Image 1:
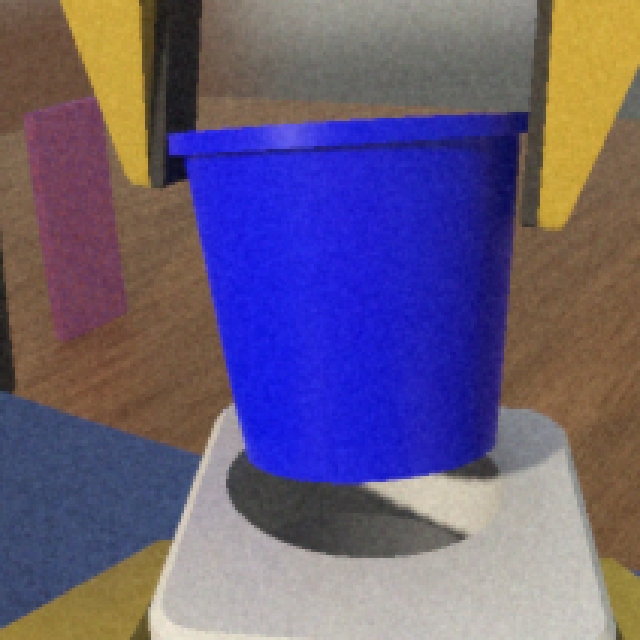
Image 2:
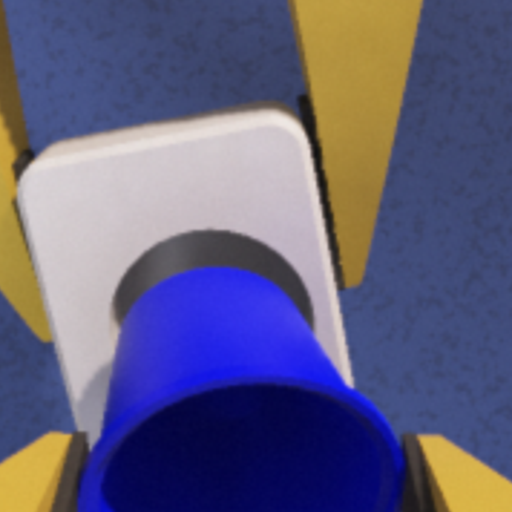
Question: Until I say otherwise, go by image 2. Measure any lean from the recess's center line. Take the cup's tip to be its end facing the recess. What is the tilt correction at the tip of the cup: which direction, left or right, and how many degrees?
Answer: Right, 9°
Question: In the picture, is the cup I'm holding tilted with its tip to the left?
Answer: Yes
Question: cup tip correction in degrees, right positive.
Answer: 9
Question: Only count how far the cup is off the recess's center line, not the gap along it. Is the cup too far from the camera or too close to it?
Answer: Too far from the camera, by 2.0 mm.
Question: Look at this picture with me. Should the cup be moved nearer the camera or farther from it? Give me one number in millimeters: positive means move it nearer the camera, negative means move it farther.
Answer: +2.0 mm
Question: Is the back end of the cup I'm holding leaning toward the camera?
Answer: No.
